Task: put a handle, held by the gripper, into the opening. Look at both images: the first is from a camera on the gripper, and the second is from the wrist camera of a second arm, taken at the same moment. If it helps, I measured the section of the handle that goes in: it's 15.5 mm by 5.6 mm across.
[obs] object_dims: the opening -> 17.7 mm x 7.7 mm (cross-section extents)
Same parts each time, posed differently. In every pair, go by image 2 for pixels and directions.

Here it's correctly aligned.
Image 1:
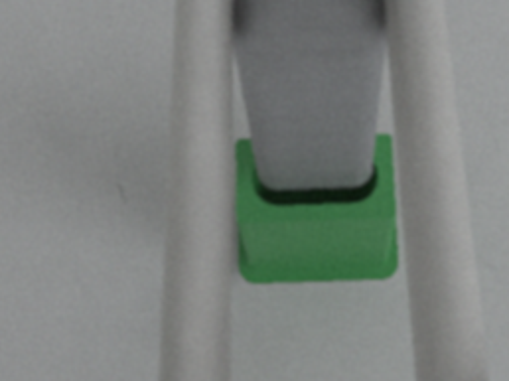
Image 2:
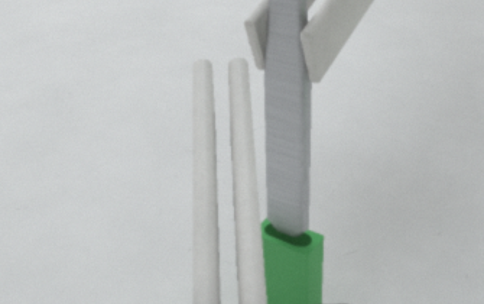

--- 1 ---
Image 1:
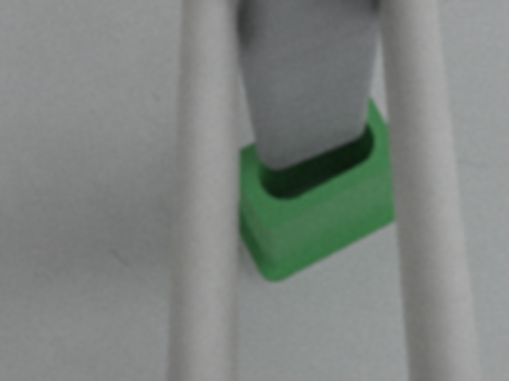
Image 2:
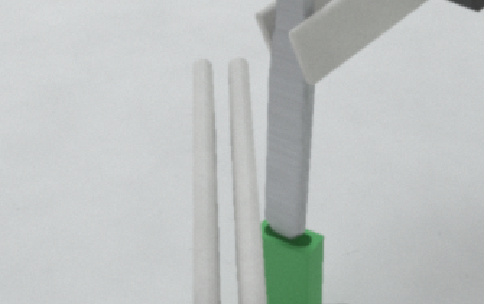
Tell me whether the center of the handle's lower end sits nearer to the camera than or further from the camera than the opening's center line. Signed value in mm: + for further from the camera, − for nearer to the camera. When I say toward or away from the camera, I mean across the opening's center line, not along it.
-1.6
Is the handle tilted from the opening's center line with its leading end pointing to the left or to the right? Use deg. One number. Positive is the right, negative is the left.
-2.3
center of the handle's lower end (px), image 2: (284, 232)
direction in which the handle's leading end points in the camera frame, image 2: [0.02, 0.87, 0.48]

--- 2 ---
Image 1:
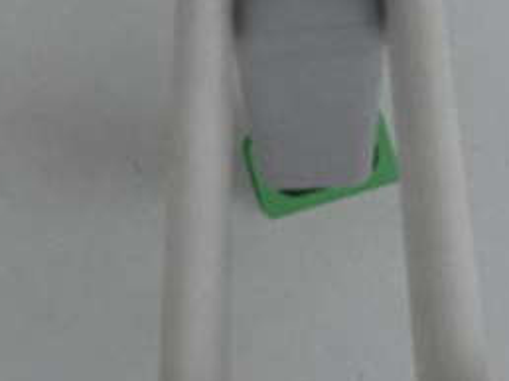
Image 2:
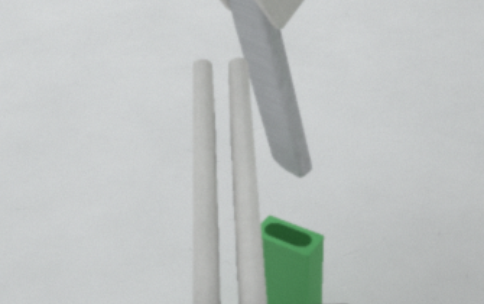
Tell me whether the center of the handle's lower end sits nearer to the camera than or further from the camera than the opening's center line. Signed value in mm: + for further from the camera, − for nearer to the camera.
-1.1
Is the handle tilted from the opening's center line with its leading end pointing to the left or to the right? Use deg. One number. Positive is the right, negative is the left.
10.3
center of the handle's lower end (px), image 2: (294, 169)
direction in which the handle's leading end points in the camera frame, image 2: [0.27, 0.73, 0.63]

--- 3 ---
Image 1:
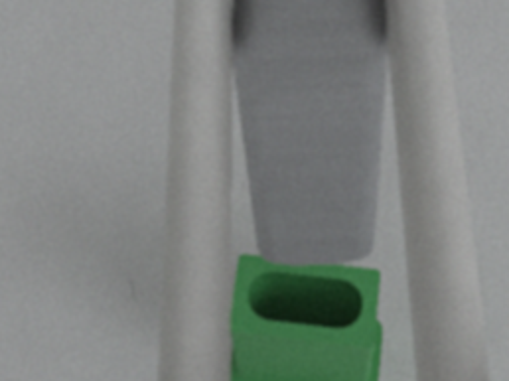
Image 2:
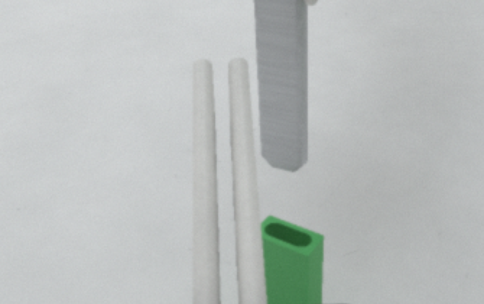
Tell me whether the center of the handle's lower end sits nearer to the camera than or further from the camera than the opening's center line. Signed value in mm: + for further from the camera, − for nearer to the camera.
1.3
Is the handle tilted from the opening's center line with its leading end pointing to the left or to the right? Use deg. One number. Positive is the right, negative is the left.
0.8
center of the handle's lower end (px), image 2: (284, 166)
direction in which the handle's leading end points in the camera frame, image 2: [0.09, 0.83, 0.55]
